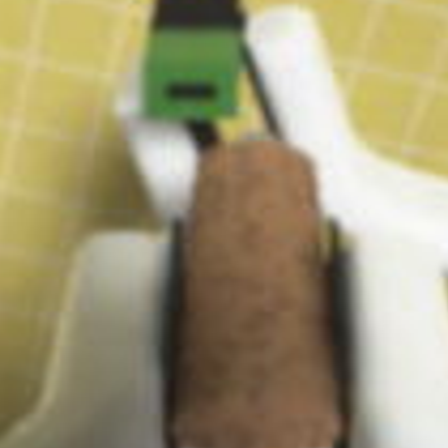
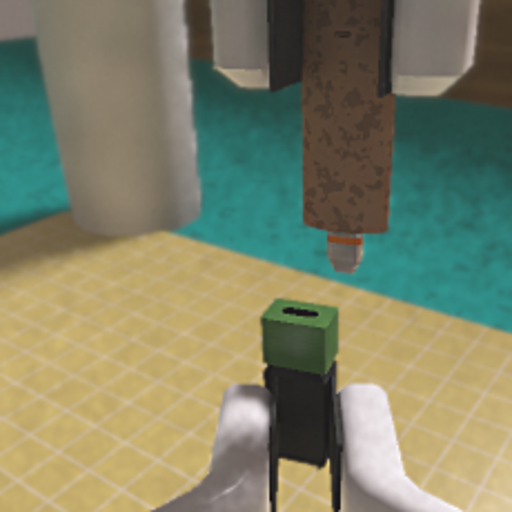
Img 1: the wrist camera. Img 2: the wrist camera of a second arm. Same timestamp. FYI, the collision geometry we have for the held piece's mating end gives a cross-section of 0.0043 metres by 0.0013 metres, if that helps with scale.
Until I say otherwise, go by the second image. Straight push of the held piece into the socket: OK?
No. Shift the held piece 5.5 mm left and 2.4 mm away from the camera. Then slide it straight in.
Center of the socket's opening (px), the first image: [191, 91]
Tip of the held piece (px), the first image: [255, 134]
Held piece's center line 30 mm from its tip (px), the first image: [256, 350]
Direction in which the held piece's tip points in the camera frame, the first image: [-0.01, -0.41, 0.91]
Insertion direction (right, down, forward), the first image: [-0.02, -0.42, 0.91]
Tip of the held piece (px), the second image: [344, 271]
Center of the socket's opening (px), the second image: [300, 312]
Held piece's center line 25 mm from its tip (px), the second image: [348, 52]
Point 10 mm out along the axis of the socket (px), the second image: [299, 240]
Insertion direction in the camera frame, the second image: [0.01, 0.89, 0.45]
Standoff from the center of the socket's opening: 7.0 mm
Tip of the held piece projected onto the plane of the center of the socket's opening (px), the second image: [342, 321]
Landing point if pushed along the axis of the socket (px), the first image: [255, 98]
